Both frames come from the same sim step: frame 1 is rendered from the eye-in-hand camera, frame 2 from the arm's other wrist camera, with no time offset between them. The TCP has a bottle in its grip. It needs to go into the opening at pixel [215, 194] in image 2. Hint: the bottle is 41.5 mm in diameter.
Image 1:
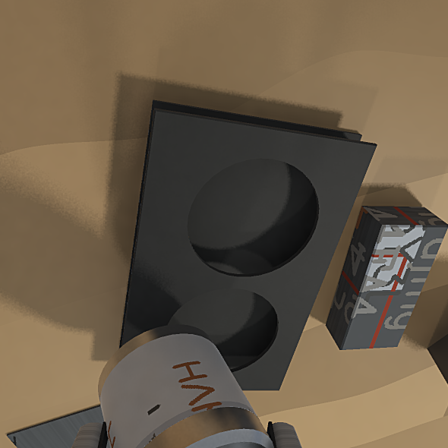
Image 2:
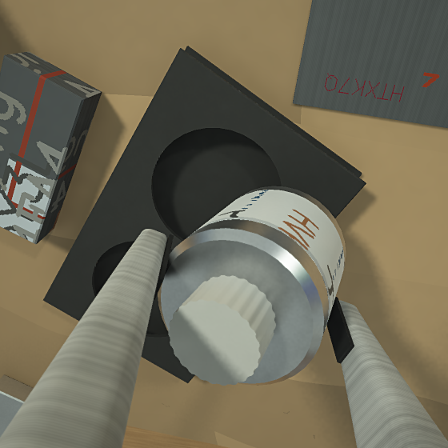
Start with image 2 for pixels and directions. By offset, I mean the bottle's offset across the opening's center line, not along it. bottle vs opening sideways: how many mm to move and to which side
24.3 mm, left
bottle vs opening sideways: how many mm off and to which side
24.3 mm, right
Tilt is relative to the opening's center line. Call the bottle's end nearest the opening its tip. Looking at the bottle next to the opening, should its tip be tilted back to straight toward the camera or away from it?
Its tip should be tilted back toward the camera.
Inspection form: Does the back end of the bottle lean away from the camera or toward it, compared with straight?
The back end leans 3° toward the camera.
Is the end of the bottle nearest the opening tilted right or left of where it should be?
right
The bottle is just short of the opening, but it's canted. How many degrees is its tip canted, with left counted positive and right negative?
-14°
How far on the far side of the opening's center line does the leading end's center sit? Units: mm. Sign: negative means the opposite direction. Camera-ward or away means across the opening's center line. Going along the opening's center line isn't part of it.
7.3
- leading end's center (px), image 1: [158, 369]
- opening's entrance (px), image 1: [222, 334]
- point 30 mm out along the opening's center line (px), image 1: [240, 402]
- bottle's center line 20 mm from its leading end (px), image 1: [178, 417]
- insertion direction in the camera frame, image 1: [-0.16, -0.48, 0.87]
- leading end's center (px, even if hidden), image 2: [279, 248]
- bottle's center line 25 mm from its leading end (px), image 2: [256, 282]
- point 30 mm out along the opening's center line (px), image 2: [199, 233]
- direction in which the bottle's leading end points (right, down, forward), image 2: [0.35, -0.37, 0.86]
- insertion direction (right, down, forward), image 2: [0.12, -0.47, 0.87]
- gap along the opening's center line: 14.5 mm
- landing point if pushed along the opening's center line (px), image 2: [280, 229]
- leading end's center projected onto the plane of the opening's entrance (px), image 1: [156, 337]
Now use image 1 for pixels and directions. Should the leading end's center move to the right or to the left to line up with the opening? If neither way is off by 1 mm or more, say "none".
right
